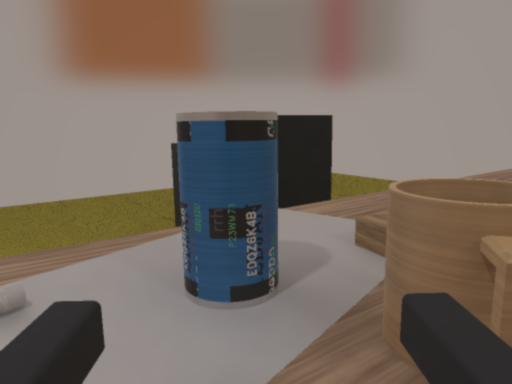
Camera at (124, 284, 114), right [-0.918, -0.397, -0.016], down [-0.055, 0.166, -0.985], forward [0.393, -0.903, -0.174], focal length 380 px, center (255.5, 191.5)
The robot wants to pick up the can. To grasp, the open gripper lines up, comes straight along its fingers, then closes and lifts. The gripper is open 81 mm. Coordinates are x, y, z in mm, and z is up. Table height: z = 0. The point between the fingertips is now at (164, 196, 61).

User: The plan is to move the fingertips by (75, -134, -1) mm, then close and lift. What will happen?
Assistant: It's held firmly, and lifts cleanly.

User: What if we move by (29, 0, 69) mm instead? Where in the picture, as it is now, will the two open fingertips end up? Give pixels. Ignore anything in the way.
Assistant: (1, 67) and (300, 63)
